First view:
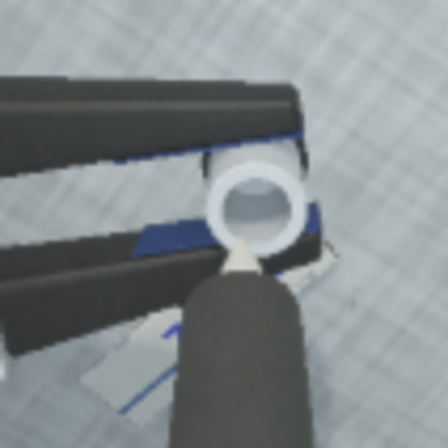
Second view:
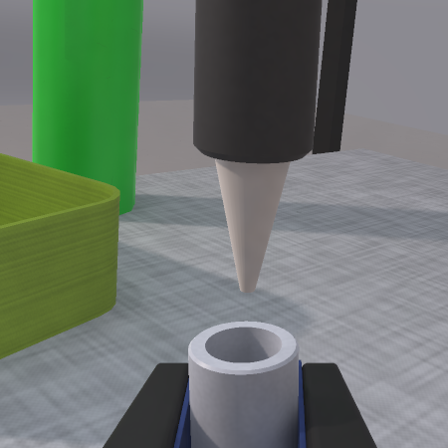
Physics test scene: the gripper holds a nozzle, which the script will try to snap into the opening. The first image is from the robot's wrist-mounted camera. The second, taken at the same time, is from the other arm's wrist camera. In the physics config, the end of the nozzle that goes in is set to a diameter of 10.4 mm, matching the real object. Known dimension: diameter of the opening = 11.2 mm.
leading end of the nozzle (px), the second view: (247, 289)
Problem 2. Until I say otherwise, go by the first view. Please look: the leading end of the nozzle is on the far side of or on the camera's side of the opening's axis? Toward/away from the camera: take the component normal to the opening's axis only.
far side
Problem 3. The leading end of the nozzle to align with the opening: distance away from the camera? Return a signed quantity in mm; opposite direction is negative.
-1.2
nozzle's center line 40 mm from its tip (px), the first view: (241, 425)
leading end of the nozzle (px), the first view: (241, 245)
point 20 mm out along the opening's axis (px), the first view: (258, 271)
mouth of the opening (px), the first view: (256, 211)
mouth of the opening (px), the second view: (243, 344)
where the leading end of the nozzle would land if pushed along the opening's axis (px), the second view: (248, 352)
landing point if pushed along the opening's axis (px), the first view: (241, 218)
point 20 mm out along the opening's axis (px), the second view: (242, 211)
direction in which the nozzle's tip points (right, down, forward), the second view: [-0.05, 0.97, 0.24]
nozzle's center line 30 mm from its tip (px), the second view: (256, 70)
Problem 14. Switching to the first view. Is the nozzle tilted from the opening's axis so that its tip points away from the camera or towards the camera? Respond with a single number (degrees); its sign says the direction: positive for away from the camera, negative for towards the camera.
-3
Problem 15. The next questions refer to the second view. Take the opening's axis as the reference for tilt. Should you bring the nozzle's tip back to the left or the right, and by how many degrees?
The right, 3°
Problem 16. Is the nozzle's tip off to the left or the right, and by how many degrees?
The left, 3°
